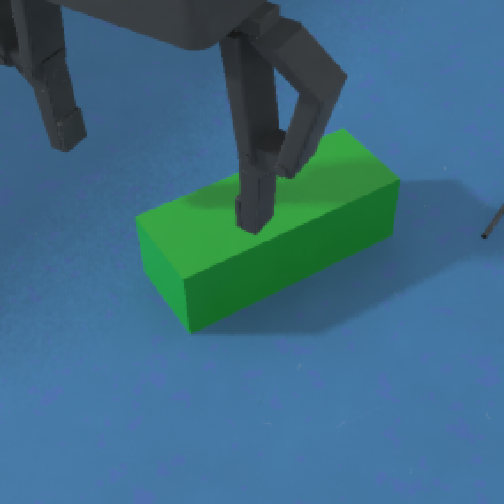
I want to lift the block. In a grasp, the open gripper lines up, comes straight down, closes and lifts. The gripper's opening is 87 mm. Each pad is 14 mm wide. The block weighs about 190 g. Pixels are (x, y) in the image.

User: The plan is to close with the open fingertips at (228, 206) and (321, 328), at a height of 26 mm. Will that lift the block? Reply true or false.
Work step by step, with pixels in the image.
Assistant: Way in: a finger hits the block at (215, 191).
Answer: false
